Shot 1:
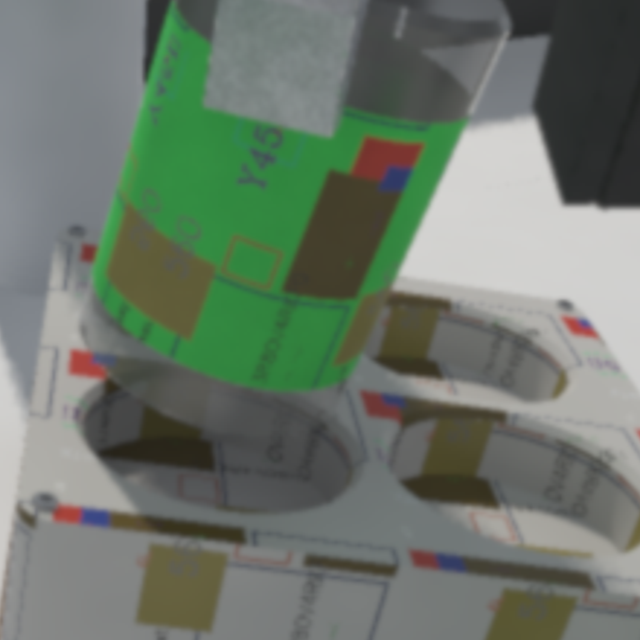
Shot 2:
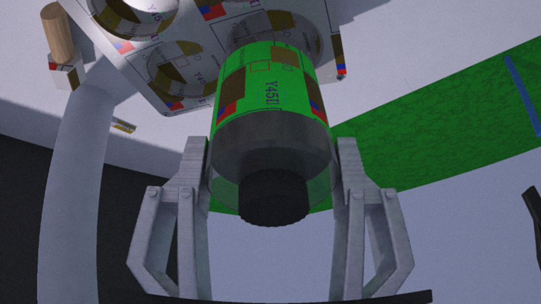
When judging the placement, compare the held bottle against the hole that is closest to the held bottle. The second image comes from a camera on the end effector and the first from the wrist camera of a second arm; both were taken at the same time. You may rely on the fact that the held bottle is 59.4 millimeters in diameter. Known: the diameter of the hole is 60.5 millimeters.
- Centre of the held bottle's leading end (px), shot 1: (208, 360)
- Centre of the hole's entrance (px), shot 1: (220, 434)
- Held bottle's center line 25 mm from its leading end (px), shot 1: (246, 259)
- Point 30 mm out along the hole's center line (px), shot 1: (246, 307)
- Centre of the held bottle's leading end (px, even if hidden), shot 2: (266, 71)
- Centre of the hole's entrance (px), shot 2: (274, 50)
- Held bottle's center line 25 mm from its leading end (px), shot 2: (268, 96)
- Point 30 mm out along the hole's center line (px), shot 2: (275, 82)
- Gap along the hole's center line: 13.9 mm
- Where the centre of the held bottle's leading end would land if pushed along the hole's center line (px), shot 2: (267, 57)
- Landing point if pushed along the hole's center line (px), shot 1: (197, 416)
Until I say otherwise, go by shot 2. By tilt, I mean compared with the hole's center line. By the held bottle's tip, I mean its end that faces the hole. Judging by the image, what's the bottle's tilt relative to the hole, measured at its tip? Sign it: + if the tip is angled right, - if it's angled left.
-3°
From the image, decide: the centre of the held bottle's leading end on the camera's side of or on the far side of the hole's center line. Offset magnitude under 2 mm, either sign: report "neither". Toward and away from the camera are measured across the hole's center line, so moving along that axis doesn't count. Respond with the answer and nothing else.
Far side
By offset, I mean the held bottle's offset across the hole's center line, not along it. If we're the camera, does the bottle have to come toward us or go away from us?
toward us
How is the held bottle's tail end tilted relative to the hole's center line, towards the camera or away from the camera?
Towards
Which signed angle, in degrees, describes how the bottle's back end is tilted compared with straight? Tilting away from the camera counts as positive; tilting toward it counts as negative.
-9°
